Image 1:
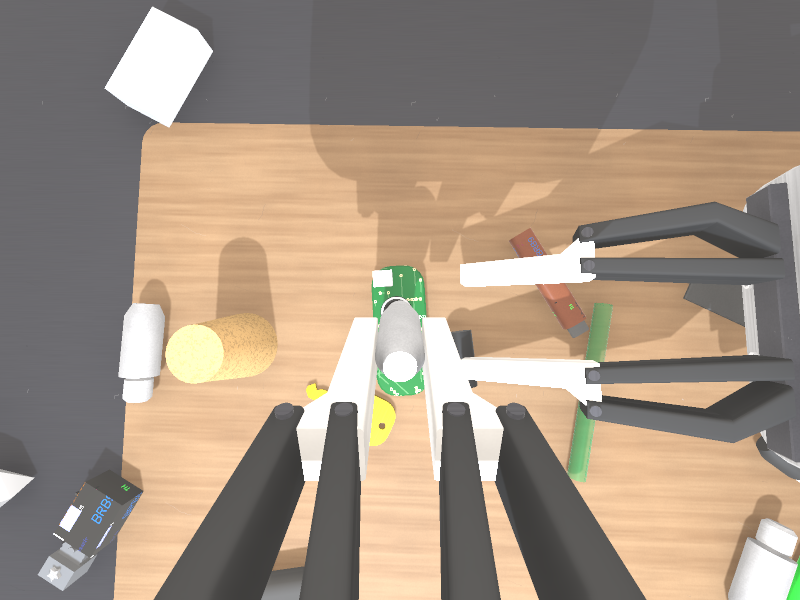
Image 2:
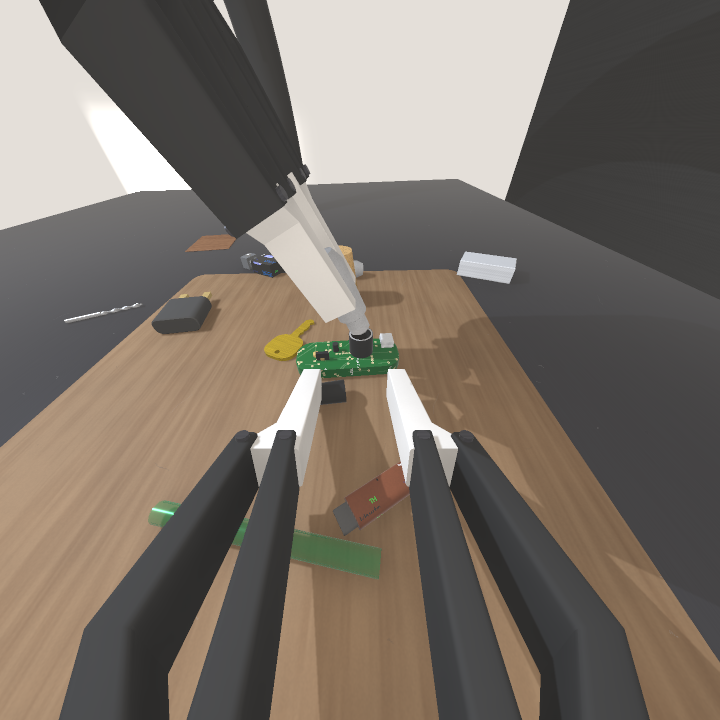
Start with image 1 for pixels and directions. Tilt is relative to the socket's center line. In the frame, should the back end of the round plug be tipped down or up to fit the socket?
up
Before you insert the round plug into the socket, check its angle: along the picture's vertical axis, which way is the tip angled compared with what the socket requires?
Up
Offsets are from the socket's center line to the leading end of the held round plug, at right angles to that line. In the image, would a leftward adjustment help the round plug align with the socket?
Yes
